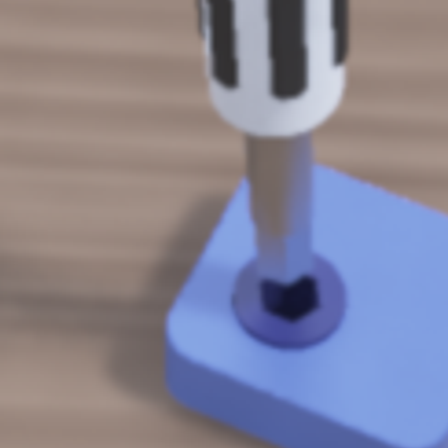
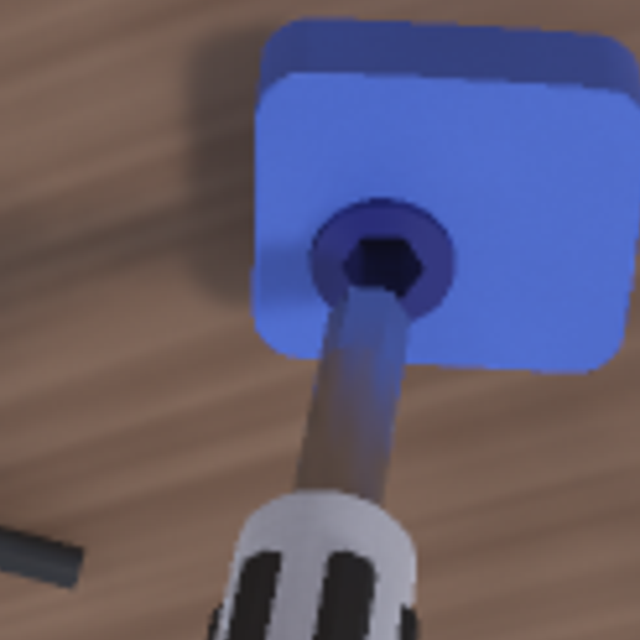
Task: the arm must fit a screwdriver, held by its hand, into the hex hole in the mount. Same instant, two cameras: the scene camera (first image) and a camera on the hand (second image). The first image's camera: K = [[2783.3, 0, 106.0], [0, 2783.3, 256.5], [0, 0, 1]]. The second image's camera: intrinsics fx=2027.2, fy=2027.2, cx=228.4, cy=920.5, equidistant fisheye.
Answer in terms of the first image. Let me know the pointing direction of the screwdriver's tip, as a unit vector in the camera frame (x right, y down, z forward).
[0.08, 0.55, 0.83]
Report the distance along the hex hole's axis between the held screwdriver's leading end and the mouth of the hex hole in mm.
7.4 mm
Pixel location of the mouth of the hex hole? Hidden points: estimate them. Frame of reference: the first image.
(289, 294)
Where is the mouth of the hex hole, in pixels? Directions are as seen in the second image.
(382, 267)
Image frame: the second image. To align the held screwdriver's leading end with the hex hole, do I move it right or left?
right
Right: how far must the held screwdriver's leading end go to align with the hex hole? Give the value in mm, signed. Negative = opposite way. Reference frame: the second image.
1.1
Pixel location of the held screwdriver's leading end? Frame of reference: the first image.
(283, 260)
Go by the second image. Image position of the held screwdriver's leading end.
(370, 315)
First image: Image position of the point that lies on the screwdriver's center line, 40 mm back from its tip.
(274, 43)
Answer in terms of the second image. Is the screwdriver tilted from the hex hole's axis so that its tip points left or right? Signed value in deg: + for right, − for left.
5
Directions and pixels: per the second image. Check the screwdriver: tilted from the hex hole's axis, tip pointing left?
no
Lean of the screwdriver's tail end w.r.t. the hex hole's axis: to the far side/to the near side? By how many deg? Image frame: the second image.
0°
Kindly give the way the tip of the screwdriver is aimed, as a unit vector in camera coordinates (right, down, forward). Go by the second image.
[0.15, -0.78, 0.61]
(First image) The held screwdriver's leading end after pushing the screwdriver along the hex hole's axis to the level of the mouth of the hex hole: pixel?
(280, 293)
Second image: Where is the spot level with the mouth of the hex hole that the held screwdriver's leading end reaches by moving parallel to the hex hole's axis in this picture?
(370, 270)
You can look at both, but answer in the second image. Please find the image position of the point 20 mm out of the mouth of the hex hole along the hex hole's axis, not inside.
(381, 395)
